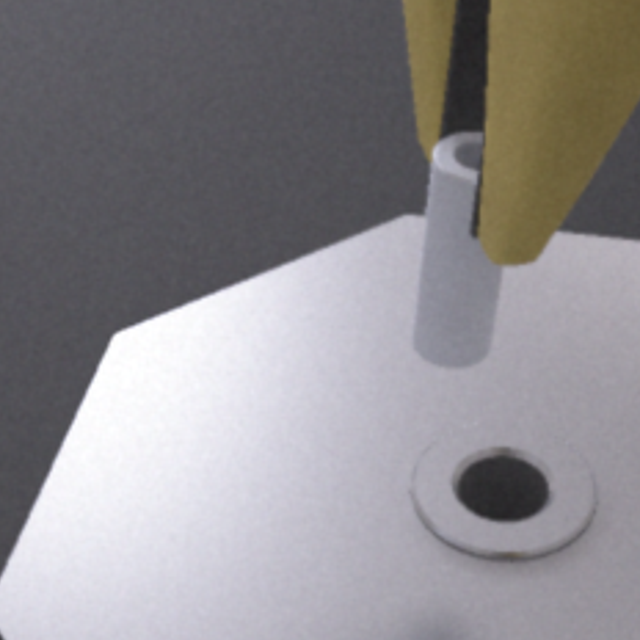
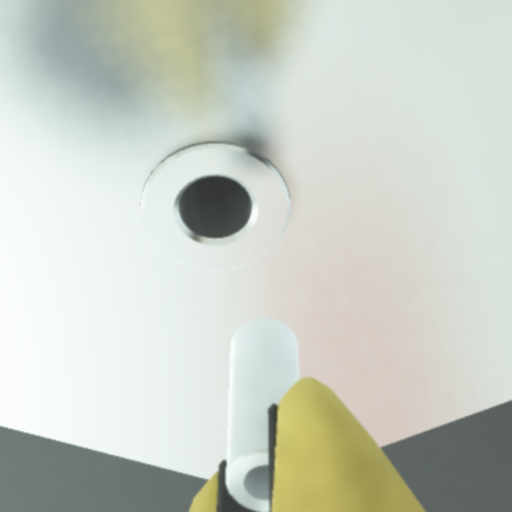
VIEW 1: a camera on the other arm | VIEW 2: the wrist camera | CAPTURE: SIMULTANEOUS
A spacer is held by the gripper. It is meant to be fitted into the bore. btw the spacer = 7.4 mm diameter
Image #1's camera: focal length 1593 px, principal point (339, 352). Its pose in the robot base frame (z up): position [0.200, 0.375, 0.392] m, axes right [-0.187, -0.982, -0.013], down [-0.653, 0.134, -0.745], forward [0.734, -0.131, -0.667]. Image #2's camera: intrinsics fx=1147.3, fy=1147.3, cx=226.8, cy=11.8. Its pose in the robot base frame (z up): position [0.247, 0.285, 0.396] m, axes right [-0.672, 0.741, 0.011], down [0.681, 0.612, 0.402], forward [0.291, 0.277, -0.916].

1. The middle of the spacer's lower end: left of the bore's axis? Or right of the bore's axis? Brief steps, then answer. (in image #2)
Tip at (264, 346), bore at (215, 210)
Gap along the axis ≈ 21.4 mm
Pushed straight in, it lands at (257, 235)
Its miss has a component of 41.2 px right
Scale that way ≈ 7.83 px/mm
Offset = 41.2 / 7.83 = 5.3 mm
Answer: right
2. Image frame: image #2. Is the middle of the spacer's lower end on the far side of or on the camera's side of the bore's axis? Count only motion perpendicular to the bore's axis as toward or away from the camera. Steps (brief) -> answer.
Image #2: tip at (264, 346), bore at (215, 210)
Image #1: tip at (450, 341), bore at (503, 484)
Let g be the gap along the axis, d the offset away from image #2's camera, and s the offset to the right in image #2
s ≈ 5.3 mm
In image #2 it looks 14.9 mm out along the axis: 0.55 g + 0.83 d - 0.03 s = 14.9
In image #1 it looks -5.9 mm across the axis (right is positive): -0.89 d - 0.46 s = -5.9
Solving: g = 21.5 mm, d = 3.9 mm
Answer: far side
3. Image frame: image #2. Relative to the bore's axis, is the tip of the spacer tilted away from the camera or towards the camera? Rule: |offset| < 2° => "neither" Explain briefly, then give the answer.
Tip at (264, 346)
20 mm back along its center line: (265, 475)
If it were straight, that would be at (273, 486)
The difference has a component of 10.5 px towards the camera
At about 7.9 px/mm, that's 10.5 / 7.9 = 1.3 mm
Its tail end leans asin(1.3 / 20) = 4° that way, so its tip points away from the camera
Answer: away
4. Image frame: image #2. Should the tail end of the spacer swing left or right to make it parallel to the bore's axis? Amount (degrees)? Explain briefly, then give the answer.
Tip at (264, 346)
20 mm back along its center line: (265, 475)
If it were straight, that would be at (273, 486)
The difference has a component of 7.2 px left
At about 10.51 px/mm, that's 7.2 / 10.51 = 0.7 mm
Its tail end leans asin(0.7 / 20) = 2° that way, so its tip points right
Answer: right, 2°
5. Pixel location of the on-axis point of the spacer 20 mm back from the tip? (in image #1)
(476, 164)
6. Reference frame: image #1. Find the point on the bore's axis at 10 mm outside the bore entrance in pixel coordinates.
(509, 413)
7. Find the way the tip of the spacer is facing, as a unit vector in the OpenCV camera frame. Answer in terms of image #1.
[-0.06, 0.74, 0.67]
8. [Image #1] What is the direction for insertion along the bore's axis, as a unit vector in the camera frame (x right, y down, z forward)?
[0.01, 0.74, 0.67]
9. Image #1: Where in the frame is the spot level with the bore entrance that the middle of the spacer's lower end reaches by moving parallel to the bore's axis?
(443, 499)
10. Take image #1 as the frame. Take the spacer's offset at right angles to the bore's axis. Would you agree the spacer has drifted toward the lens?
Yes
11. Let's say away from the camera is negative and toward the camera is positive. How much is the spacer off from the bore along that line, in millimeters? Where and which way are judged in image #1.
+2.7 mm
